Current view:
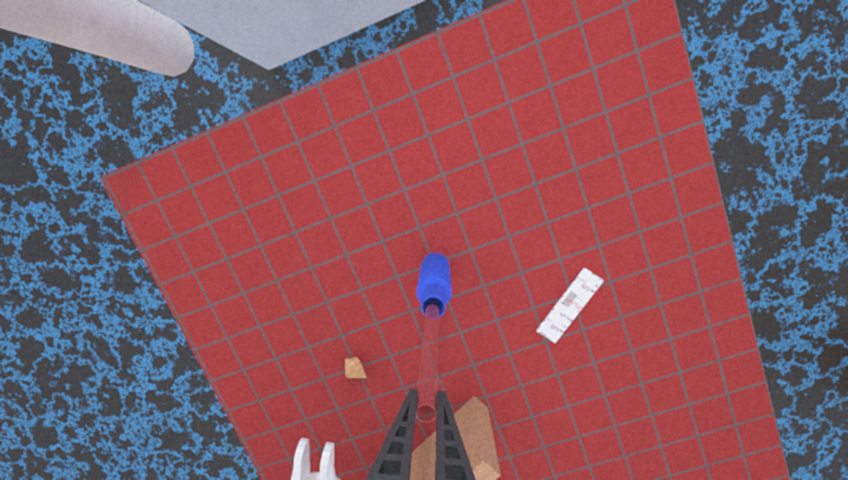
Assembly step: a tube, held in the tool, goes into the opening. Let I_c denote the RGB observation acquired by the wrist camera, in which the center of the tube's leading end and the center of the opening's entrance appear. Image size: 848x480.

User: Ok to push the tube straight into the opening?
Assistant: Yes. It's lined up and straight, so guide it straight in.
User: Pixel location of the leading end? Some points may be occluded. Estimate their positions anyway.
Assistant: (432, 310)
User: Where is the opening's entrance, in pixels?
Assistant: (433, 307)
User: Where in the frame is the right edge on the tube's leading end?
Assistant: (438, 310)
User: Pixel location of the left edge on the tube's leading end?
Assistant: (426, 310)
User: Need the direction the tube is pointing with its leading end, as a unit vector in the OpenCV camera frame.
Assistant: [0.04, -0.20, 0.98]
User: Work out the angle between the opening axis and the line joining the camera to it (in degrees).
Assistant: 21.6°
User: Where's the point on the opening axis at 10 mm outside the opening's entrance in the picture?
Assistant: (432, 312)
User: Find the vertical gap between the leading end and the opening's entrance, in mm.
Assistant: 1.8 mm
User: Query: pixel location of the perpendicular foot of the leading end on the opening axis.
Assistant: (433, 308)
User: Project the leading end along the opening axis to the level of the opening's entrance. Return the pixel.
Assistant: (432, 309)
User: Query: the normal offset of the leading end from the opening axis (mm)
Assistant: 2.0 mm
